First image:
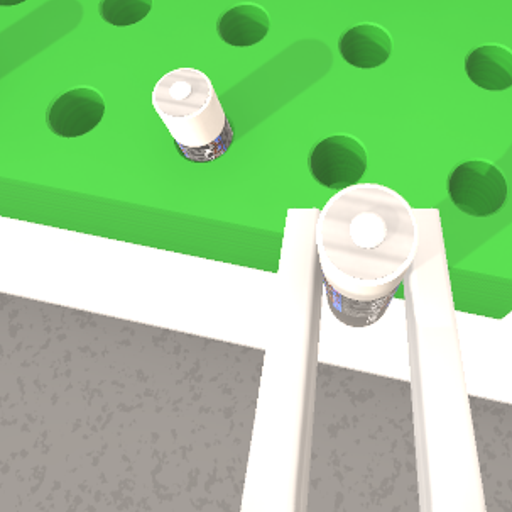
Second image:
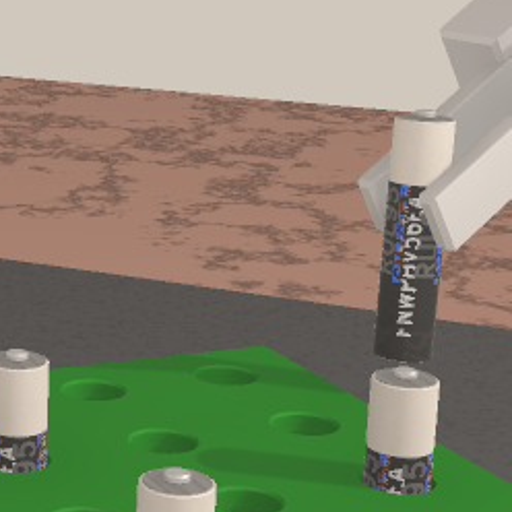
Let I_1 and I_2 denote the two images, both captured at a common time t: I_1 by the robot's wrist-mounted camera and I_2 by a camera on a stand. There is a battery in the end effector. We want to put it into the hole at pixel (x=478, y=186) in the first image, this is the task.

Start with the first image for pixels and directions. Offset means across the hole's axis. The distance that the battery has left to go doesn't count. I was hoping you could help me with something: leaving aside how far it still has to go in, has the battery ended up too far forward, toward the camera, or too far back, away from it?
forward

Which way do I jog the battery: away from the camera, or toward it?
away

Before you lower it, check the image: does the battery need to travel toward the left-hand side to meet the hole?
No

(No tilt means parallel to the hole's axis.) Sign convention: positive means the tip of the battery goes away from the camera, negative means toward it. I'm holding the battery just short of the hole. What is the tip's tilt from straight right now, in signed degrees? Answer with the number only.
2

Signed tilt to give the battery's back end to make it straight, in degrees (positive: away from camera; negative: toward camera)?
+2°
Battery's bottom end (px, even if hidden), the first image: x=358, y=294
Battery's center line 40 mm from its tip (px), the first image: x=366, y=240
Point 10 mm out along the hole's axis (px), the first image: x=487, y=166
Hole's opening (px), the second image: x=225, y=374
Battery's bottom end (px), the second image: x=401, y=355
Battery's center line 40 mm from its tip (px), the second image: x=423, y=139
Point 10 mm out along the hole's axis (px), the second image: x=228, y=324
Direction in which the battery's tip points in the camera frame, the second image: [-0.03, 0.98, 0.21]
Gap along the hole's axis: 7.0 mm
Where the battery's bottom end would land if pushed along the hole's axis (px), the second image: x=398, y=391
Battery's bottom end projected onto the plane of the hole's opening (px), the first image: x=358, y=301
